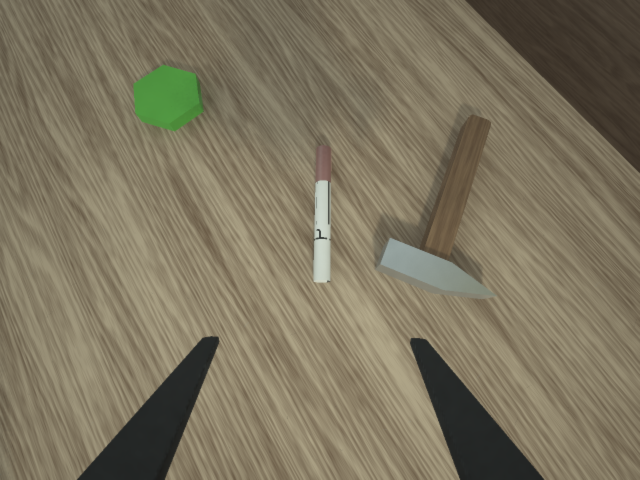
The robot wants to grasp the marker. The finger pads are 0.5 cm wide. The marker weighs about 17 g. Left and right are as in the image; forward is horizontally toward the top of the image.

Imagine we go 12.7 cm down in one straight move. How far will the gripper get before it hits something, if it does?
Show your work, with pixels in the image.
Path of the gripper's tip: (315, 340) to (315, 335)
Height above the table: 14.4 cm to 1.7 cm
Nothing is in the way.
Answer: All the way
